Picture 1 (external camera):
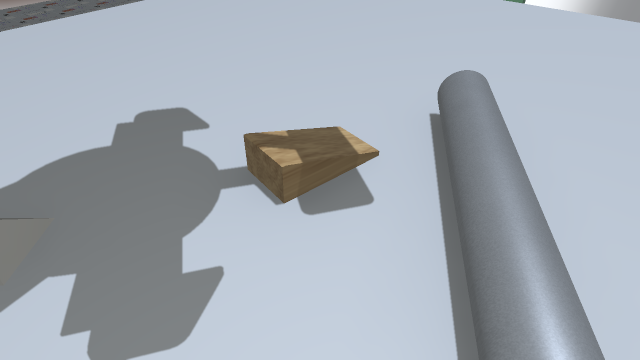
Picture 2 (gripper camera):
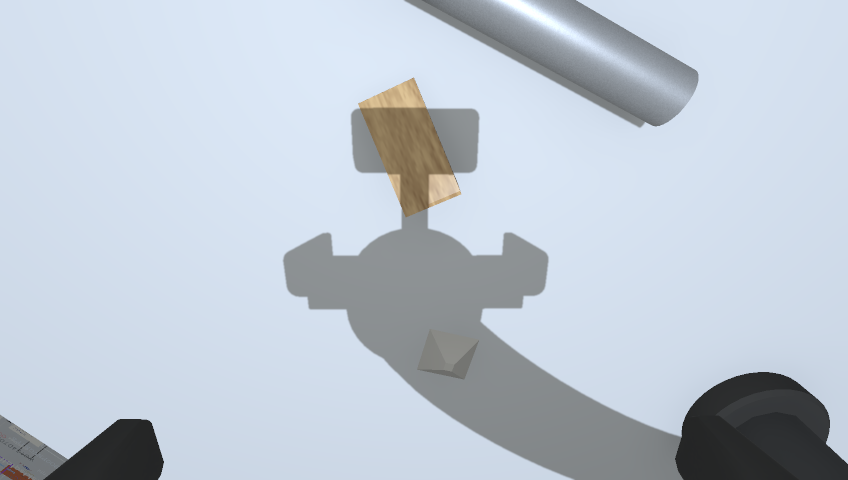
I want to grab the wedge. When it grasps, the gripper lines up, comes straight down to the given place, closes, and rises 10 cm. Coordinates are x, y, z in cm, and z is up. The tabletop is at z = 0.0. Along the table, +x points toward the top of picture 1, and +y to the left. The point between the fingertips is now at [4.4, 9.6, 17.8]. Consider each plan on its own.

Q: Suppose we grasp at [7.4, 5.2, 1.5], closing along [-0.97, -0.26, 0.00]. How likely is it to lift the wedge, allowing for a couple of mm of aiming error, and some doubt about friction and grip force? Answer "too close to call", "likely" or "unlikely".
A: unlikely

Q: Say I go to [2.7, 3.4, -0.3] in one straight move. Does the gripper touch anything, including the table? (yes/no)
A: yes

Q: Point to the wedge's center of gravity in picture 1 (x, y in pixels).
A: [303, 156]

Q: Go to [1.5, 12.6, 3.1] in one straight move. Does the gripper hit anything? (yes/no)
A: no

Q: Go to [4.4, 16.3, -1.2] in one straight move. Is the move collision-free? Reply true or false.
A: false

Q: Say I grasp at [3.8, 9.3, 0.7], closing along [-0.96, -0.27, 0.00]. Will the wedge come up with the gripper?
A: Yes

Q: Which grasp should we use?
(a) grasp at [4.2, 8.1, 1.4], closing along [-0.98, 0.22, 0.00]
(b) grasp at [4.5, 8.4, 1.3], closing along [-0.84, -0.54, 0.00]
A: (b)

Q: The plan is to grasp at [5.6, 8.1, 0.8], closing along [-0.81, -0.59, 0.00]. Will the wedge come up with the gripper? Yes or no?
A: Yes

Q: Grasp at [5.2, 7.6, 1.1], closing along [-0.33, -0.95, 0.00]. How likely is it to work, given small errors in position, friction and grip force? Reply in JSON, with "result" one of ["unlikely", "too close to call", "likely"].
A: {"result": "too close to call"}

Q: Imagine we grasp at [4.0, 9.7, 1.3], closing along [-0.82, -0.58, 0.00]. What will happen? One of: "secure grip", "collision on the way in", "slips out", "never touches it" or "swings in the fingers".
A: secure grip

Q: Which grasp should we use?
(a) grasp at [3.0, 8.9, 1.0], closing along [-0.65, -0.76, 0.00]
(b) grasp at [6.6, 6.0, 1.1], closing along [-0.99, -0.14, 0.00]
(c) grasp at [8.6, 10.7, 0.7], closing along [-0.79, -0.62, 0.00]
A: (a)

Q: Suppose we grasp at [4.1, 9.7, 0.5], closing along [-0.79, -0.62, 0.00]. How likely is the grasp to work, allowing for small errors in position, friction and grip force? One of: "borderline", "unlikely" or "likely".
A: likely
